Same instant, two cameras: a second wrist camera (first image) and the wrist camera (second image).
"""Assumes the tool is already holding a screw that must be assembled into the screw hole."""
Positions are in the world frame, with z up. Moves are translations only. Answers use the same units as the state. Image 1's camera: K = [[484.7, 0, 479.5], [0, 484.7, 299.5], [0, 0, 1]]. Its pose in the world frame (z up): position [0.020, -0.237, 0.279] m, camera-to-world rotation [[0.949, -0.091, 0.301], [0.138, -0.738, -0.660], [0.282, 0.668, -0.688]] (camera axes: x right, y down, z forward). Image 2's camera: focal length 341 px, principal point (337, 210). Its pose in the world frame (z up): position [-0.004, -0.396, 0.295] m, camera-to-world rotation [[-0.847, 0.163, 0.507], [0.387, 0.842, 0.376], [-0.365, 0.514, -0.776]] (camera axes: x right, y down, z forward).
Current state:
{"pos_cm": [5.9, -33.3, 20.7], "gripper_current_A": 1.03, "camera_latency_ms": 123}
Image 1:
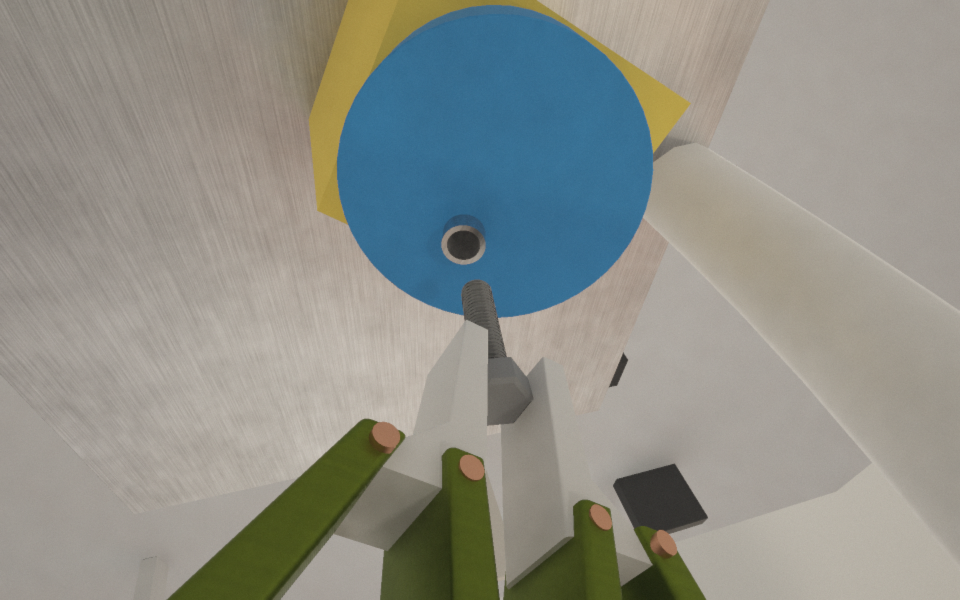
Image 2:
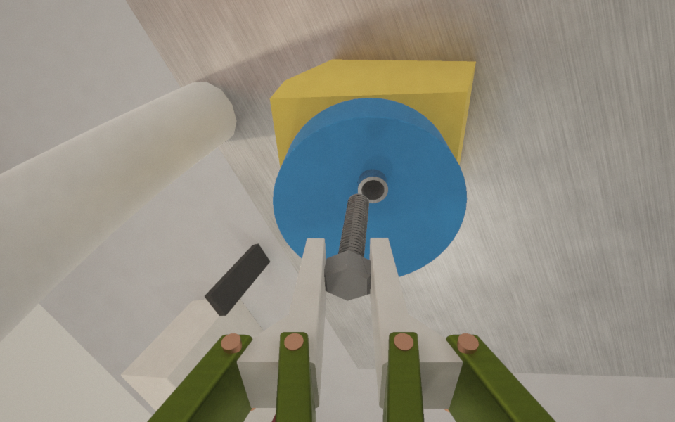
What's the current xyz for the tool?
[5.9, -33.3, 20.7]

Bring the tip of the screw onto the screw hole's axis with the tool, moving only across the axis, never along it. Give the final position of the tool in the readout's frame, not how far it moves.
[5.4, -32.7, 20.5]
